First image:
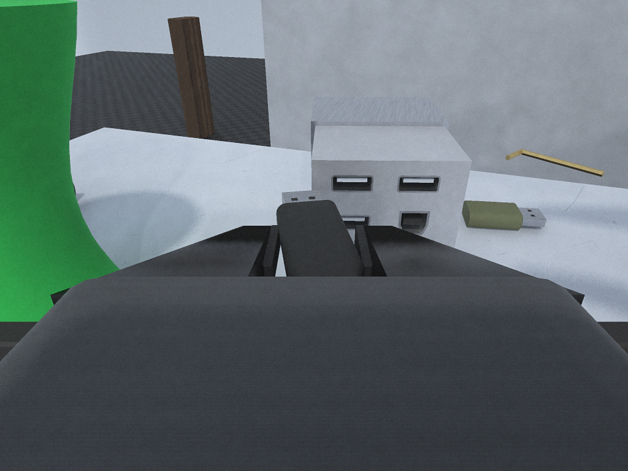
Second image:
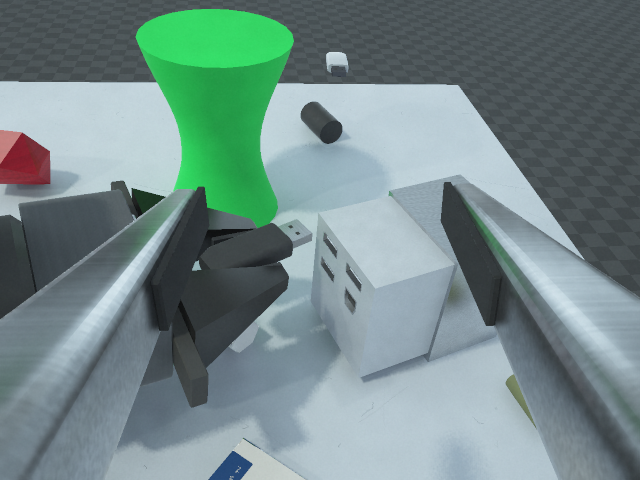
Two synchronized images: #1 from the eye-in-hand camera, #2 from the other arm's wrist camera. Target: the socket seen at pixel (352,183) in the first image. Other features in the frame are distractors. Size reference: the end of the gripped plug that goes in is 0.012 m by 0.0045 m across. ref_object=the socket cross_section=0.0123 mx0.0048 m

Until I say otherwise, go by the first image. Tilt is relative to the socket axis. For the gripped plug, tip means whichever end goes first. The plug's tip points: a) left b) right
a
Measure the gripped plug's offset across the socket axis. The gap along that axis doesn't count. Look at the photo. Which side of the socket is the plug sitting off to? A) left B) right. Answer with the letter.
A
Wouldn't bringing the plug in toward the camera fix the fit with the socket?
Yes
